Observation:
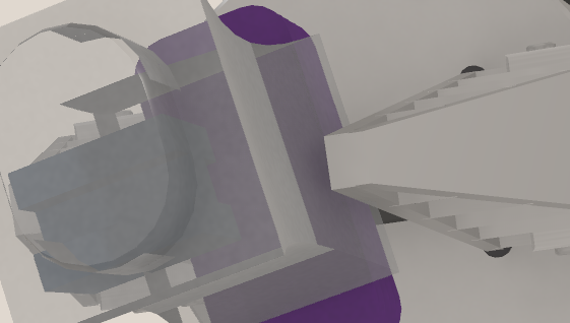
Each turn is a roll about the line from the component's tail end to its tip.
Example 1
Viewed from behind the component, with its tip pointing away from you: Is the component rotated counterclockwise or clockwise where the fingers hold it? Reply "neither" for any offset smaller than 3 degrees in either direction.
clockwise

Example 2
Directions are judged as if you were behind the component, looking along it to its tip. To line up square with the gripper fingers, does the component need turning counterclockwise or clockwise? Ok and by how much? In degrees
counterclockwise, 11.8 degrees
